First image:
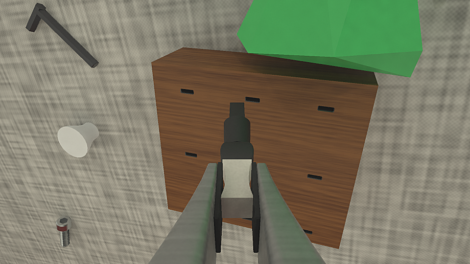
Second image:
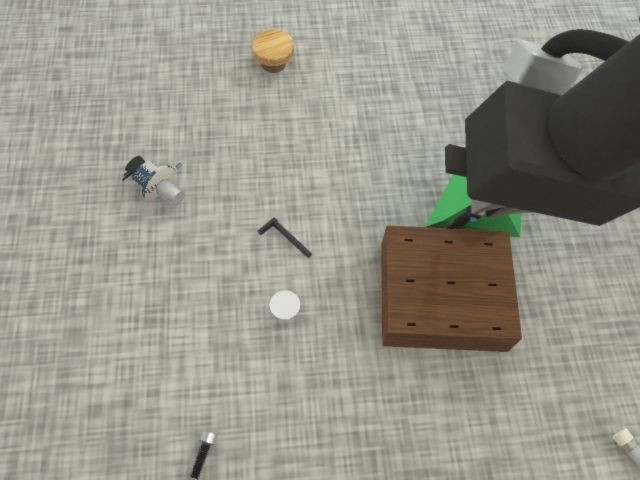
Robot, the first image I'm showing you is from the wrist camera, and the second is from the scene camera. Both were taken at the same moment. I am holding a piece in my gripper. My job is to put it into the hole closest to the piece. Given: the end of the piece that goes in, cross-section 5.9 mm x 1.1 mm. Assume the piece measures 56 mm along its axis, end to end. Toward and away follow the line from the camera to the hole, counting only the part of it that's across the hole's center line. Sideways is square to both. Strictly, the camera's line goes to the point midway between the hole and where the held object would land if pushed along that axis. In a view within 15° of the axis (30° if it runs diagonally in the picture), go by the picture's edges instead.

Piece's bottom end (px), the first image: [237, 103]
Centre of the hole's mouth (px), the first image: [252, 99]
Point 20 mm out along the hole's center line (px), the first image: [240, 117]
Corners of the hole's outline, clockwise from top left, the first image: [245, 97], [259, 98], [259, 102], [245, 100]
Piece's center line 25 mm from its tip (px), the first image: [237, 138]
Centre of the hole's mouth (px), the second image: [448, 242]
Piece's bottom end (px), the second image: [449, 228]
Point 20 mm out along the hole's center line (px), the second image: [454, 230]
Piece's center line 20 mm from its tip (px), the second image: [462, 219]
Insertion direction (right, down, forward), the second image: [-0.04, 0.46, 0.89]
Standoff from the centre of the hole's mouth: 15.9 mm
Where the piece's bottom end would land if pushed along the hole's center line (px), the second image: [445, 237]
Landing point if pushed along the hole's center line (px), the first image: [247, 91]
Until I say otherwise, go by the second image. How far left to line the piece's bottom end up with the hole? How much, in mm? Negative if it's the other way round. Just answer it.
-4.2
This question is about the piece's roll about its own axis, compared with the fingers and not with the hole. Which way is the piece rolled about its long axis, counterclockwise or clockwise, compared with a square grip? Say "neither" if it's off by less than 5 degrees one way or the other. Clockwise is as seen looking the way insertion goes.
neither
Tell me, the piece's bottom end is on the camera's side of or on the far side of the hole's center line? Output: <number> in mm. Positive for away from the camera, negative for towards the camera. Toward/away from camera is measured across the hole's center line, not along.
2.4
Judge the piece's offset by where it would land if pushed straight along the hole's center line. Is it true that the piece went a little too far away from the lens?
Yes
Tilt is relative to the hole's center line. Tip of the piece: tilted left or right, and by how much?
Left by 18°
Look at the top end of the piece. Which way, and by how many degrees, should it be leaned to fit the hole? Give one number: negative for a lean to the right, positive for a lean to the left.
+18°
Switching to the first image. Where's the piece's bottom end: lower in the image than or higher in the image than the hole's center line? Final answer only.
Higher
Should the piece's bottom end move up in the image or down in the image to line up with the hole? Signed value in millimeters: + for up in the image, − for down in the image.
-4.0
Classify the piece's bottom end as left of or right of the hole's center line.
Left
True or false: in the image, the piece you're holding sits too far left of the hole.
True
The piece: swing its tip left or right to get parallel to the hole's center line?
Right
